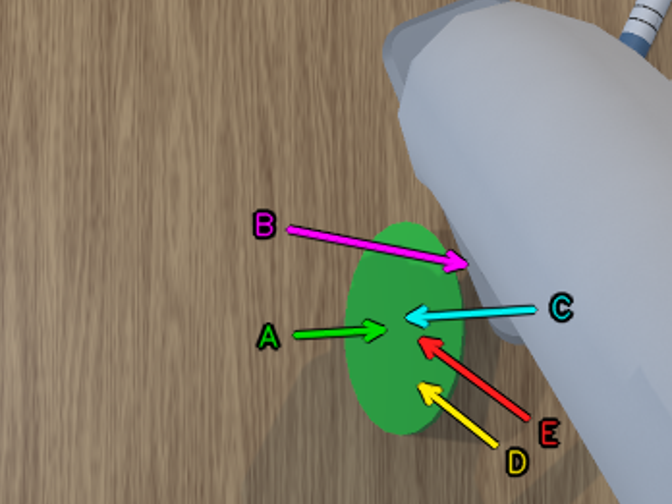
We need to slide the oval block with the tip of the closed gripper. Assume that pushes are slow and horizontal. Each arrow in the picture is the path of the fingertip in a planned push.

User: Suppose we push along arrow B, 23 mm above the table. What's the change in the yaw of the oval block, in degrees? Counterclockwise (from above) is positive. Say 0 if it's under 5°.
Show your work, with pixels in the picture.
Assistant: The push goes from (289, 229) to (463, 264).
In the picture, it goes mostly right.
The center of mass is at (406, 329).
The push's line passes above the center of mass.
Pushing right, above the center of mass, turns it clockwise.
Answer: -44
